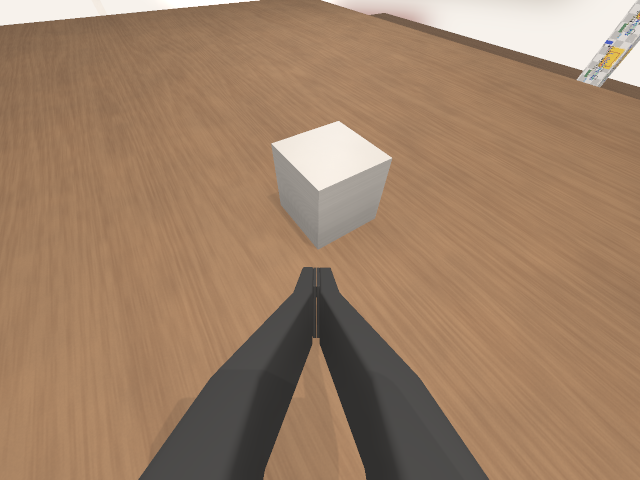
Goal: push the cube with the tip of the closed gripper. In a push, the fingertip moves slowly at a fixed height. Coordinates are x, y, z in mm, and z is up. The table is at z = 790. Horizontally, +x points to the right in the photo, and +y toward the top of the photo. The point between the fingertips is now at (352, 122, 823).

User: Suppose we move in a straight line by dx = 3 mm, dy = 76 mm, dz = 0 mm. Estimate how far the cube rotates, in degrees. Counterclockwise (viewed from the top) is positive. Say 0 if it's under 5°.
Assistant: -10
